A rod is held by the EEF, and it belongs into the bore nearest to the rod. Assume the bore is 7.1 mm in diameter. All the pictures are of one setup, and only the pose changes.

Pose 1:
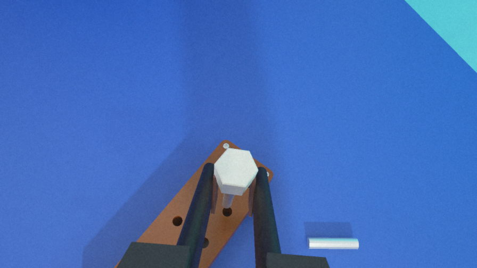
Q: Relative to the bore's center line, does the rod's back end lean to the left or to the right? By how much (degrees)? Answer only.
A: 3 degrees right
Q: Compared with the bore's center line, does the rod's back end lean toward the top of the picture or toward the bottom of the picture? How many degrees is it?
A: 0 degrees
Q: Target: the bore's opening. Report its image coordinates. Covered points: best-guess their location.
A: (227, 211)
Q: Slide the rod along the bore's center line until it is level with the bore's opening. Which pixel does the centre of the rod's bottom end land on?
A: (226, 211)

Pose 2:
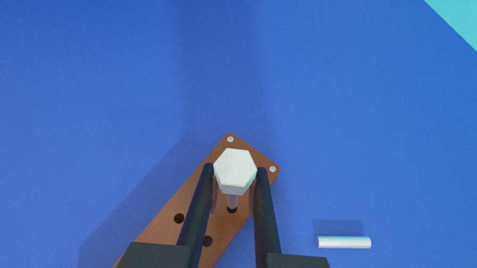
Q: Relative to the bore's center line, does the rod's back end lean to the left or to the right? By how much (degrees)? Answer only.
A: 0 degrees
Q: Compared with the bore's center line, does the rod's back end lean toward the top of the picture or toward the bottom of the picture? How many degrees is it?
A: 0 degrees
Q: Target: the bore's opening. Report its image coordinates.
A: (231, 208)
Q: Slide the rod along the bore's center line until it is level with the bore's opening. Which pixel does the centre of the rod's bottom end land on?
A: (231, 208)

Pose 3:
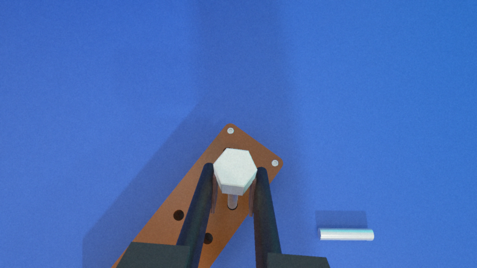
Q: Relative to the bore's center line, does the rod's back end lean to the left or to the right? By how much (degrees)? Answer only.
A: 1 degree right
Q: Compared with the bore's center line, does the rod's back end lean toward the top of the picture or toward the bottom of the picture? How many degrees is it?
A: 9 degrees up
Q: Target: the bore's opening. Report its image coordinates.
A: (232, 204)
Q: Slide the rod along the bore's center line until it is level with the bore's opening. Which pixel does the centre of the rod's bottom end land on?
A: (232, 204)

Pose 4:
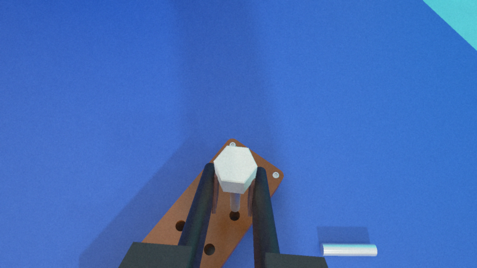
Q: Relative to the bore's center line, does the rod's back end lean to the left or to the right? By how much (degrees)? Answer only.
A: 1 degree left
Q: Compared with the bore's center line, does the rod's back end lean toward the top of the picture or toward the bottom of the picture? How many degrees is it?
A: 2 degrees up
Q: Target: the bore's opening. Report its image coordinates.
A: (234, 215)
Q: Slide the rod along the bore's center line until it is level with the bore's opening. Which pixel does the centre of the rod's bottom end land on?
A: (234, 211)

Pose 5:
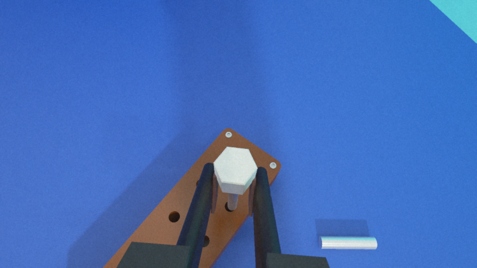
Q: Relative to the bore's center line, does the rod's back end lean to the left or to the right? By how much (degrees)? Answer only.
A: 0 degrees
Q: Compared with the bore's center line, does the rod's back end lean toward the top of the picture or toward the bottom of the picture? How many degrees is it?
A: 0 degrees
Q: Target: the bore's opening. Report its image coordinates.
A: (230, 206)
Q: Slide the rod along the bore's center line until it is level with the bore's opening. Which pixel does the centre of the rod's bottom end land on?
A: (232, 206)

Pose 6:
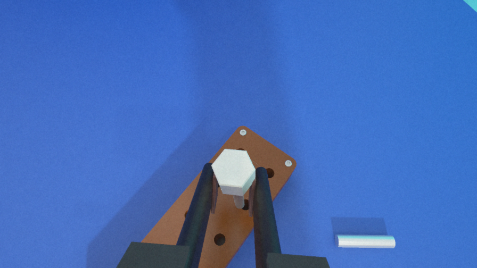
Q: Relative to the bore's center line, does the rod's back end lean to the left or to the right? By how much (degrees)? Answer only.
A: 2 degrees left
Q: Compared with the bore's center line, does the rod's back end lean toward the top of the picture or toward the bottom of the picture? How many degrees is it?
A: 0 degrees
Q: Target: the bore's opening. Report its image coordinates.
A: (245, 204)
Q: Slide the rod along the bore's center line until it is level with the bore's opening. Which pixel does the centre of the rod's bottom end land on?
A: (239, 204)

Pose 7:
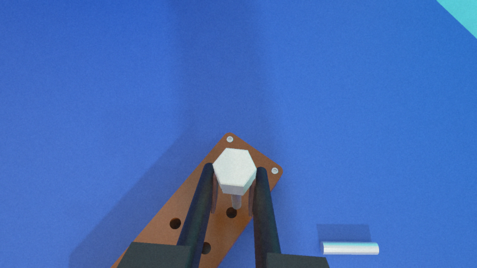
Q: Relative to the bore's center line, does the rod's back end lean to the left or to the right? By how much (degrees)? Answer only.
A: 2 degrees left
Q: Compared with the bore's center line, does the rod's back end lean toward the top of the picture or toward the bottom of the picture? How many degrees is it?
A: 0 degrees
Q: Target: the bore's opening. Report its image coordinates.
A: (231, 212)
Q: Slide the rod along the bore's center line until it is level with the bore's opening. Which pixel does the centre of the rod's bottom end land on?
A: (236, 205)
